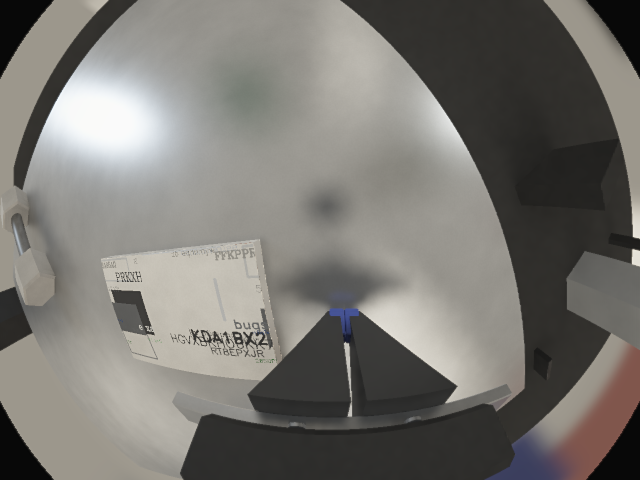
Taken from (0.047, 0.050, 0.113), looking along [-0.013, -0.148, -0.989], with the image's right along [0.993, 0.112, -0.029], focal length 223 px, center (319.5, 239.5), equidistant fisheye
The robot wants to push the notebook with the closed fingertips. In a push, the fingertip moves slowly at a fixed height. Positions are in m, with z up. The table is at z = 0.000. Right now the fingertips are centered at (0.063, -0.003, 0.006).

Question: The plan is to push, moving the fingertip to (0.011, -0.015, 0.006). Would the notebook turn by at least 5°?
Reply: No

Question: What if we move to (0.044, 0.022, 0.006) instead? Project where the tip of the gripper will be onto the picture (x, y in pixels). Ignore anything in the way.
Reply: (313, 264)

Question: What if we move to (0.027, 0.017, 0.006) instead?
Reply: (279, 269)

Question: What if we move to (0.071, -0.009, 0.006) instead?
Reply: (356, 323)

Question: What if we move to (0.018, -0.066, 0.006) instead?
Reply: (260, 384)
